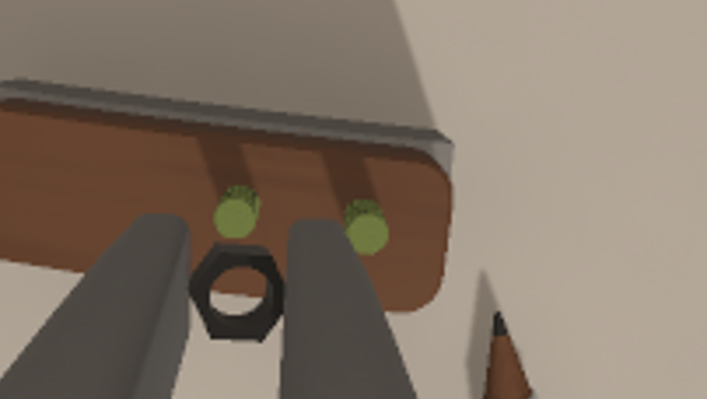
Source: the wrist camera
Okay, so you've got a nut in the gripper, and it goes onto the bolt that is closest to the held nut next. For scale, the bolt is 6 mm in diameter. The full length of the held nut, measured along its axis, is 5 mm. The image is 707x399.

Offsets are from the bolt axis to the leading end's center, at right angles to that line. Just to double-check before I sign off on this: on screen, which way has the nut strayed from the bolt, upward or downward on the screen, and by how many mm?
Downward, 2.2 mm
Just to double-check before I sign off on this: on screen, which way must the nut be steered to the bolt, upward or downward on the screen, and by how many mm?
Upward, 2.2 mm
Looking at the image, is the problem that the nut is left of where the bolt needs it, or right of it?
It's right of it.
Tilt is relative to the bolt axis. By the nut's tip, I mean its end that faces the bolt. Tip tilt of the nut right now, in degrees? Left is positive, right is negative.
+11°
